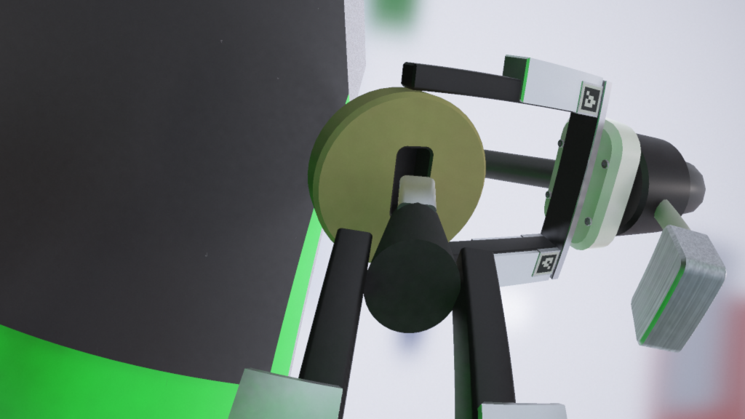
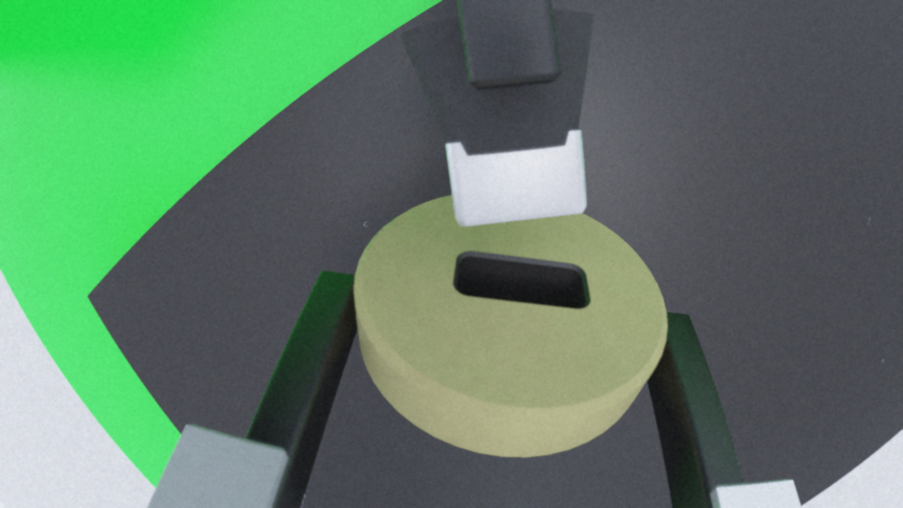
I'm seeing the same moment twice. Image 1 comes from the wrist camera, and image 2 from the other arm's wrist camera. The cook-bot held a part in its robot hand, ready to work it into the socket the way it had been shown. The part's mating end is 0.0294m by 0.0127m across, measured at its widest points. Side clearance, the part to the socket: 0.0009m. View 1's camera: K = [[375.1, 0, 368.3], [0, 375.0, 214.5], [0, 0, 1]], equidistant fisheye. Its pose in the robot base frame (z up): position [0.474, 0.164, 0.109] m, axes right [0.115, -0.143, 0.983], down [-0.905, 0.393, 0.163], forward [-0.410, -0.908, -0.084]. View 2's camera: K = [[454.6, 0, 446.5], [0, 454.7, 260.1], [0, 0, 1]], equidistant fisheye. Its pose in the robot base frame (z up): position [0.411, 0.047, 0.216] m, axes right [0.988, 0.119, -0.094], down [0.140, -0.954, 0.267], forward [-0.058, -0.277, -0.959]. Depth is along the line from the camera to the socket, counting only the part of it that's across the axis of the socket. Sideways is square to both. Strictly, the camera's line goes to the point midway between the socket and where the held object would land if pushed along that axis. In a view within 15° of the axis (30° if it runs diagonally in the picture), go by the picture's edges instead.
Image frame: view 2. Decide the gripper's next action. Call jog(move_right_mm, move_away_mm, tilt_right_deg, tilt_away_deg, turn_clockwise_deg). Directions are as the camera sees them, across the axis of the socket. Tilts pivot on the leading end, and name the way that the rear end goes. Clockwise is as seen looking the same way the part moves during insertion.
jog(3.9, -4.0, 17, -19, 5)

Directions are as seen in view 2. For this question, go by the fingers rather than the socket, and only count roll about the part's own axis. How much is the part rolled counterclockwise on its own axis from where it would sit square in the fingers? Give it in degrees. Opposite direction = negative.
5
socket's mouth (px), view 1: (411, 184)
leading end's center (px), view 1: (414, 207)
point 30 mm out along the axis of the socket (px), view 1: (443, 215)
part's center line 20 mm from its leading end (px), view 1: (413, 242)
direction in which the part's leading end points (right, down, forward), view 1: [0.11, -0.61, 0.78]
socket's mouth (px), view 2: (522, 278)
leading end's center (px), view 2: (520, 213)
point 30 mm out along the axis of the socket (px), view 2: (547, 169)
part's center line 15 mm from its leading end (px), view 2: (513, 147)
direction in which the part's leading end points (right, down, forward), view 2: [0.13, 0.94, 0.31]
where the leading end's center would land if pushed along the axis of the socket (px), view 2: (509, 264)
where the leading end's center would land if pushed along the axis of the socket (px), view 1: (400, 192)

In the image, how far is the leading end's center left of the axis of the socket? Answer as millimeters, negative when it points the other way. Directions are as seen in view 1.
5.5
